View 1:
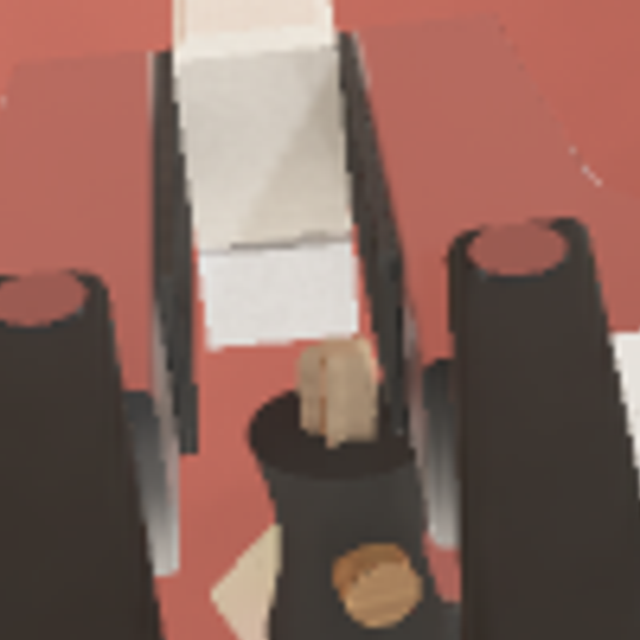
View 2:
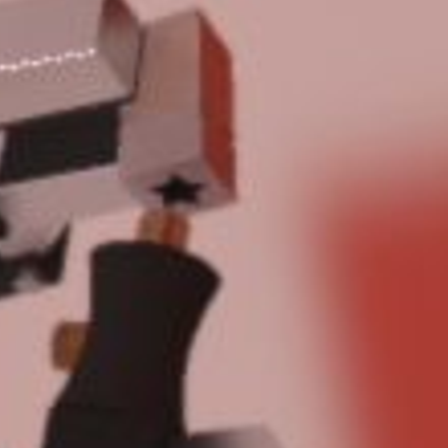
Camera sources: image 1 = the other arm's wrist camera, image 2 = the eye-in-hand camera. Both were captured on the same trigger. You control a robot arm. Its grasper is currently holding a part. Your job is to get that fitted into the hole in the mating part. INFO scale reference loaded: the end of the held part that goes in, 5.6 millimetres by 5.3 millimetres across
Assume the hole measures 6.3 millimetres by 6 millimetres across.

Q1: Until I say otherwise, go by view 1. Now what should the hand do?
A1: Swing the part's rear end 12.4° away from the viewer, pivoting on its tip. Turn it 12.1° anticlockwise, as seen from its rear end. Move the part 3.6 mm to the left. Then guide it straight in.
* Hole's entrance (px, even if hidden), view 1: (280, 293)
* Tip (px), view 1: (336, 346)
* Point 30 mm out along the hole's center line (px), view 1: (309, 582)
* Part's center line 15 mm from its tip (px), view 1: (349, 519)
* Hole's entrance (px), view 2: (178, 191)
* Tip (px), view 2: (167, 215)
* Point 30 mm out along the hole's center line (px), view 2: (174, 433)
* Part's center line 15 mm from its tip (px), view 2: (138, 340)
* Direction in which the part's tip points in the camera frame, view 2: [0.26, -0.88, 0.41]
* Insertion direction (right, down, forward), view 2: [0.09, -0.84, 0.54]
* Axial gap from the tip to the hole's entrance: 5.7 mm
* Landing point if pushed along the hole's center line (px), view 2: (167, 173)
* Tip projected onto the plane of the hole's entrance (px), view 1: (331, 284)

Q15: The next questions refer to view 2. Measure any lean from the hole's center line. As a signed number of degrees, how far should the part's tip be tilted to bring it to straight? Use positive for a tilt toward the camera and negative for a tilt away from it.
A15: -6.2°

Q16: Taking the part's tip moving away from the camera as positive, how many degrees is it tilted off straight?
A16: -6.2°

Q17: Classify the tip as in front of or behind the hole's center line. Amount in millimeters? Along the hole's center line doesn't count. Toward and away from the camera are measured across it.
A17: 3.4 mm in front

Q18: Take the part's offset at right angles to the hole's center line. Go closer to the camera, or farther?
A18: Farther.
